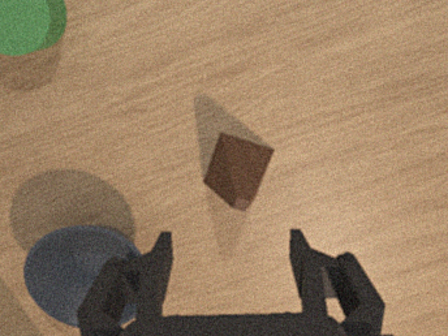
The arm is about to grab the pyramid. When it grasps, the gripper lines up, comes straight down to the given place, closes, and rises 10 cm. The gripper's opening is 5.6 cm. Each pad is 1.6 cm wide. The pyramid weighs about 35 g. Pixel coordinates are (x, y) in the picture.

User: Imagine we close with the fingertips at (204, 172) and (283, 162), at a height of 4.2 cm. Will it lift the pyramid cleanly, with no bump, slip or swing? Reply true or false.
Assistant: false
